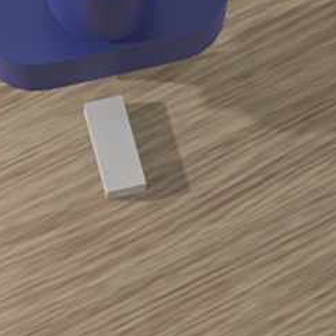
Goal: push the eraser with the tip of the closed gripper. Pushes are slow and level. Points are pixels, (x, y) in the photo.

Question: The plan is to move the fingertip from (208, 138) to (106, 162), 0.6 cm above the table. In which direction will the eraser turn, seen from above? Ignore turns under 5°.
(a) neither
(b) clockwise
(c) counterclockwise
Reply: b
